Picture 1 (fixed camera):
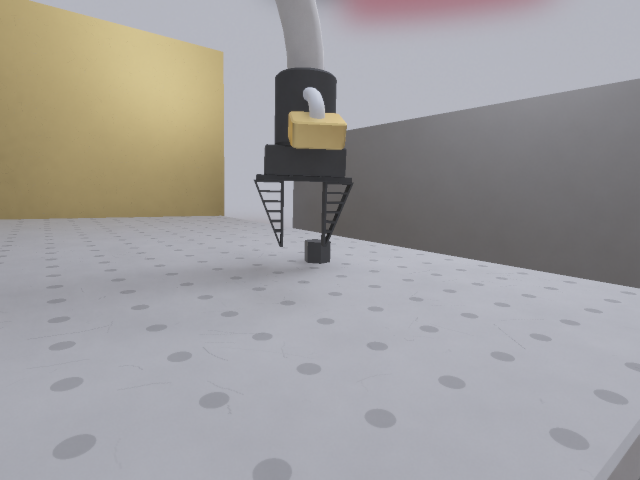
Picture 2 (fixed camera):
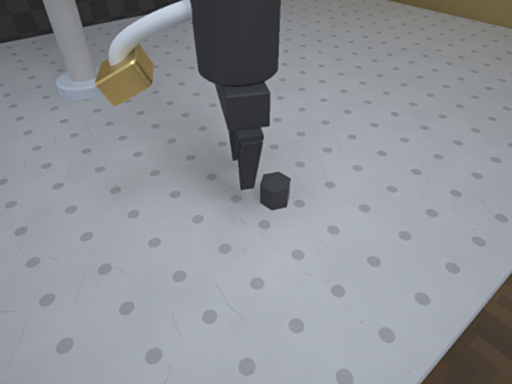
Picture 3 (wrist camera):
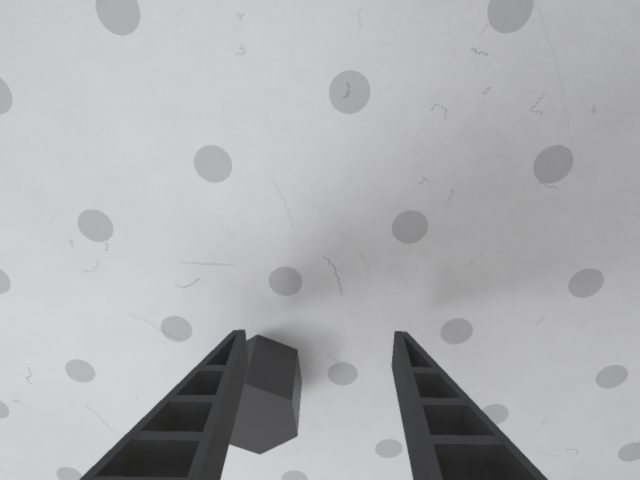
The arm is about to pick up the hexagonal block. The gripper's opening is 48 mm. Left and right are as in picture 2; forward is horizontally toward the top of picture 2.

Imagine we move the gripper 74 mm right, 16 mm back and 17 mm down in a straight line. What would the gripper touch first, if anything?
The hexagonal block
